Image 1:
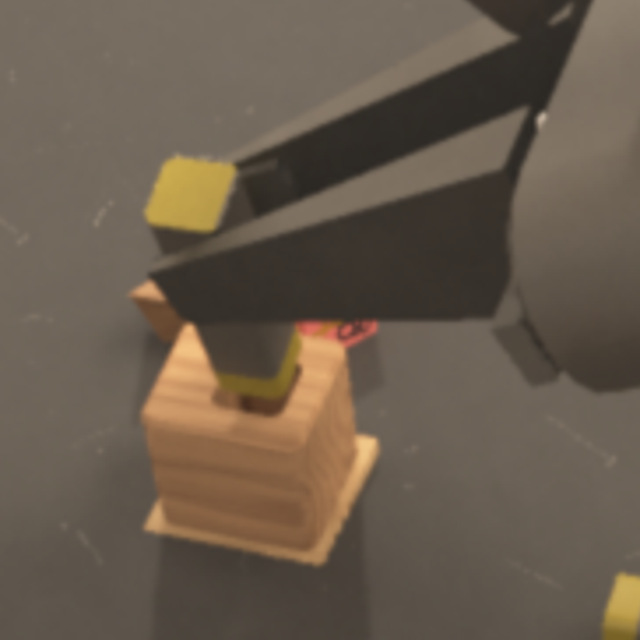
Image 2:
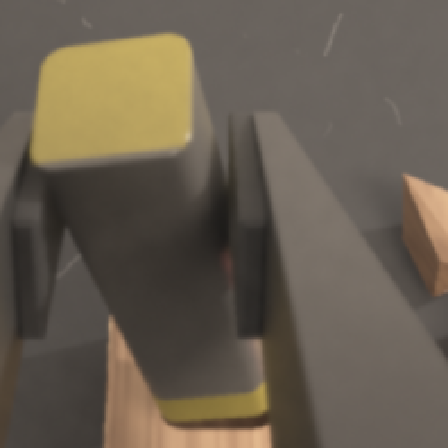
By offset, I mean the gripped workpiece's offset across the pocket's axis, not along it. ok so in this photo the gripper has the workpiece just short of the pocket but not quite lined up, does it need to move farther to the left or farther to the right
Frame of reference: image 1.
farther to the left

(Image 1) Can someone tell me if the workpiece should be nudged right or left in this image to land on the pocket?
It should be nudged left.

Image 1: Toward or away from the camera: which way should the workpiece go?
Away from the camera

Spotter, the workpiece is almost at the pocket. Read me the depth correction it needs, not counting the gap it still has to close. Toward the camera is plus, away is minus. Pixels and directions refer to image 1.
-1.2 mm

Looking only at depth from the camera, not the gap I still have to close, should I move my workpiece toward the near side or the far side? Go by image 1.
Toward the far side.

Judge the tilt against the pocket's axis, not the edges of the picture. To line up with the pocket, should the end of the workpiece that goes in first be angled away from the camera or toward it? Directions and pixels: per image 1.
toward

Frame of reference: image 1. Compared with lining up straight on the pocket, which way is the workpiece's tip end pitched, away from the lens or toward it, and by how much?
Away from the lens, 9°

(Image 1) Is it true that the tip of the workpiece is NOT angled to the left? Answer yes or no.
yes

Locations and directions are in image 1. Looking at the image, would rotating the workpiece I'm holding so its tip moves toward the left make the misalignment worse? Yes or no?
No
